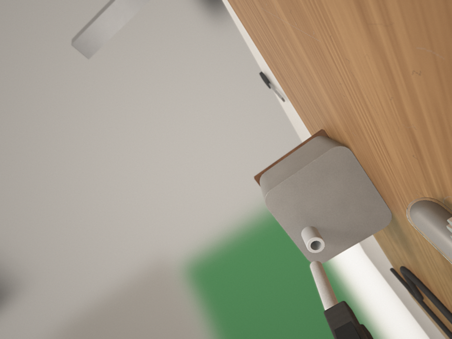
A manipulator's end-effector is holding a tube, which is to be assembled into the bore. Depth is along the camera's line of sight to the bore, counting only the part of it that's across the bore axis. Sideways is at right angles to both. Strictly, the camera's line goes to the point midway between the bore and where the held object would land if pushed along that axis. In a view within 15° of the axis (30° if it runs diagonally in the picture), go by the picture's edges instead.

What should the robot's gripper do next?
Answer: Tilt the tube's tail end 2 deg right and 3 deg away from the camera, pivoting on its tip. Shift the tube 5 mm right and 5 mm away from the camera. Then guide it straight in.

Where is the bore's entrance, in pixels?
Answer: (316, 245)

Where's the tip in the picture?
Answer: (316, 266)

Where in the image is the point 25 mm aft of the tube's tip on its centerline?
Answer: (329, 301)

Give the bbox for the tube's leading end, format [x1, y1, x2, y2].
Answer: [309, 260, 322, 271]

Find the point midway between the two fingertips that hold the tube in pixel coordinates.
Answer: (346, 322)

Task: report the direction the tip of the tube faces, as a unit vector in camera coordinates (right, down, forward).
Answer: [0.09, -0.26, 0.96]

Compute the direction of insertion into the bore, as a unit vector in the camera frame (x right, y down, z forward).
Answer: [0.03, -0.29, 0.96]

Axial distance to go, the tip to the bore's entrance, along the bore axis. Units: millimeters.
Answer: 22 mm

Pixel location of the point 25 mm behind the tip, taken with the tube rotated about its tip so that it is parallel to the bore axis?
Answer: (333, 302)

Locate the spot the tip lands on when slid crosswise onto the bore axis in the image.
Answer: (328, 269)

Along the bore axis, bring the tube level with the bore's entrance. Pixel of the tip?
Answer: (305, 242)
